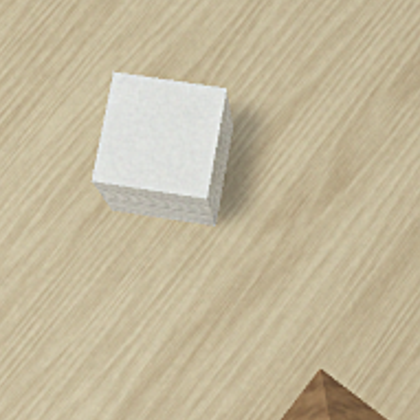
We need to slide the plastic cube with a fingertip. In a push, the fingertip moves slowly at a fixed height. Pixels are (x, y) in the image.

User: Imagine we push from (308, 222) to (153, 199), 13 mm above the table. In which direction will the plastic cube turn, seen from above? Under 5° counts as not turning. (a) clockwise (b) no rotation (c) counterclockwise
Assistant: a
